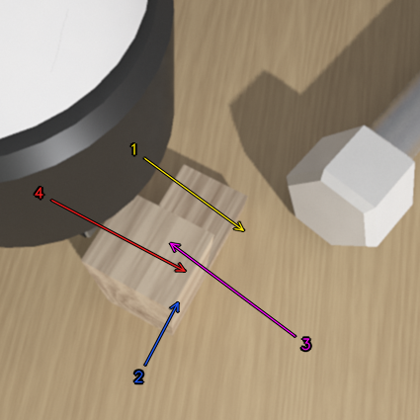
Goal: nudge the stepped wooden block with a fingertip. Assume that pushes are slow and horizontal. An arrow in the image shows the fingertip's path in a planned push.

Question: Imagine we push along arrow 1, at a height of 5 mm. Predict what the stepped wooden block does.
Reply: It slides, and turns clockwise by about 55° (seen from above).
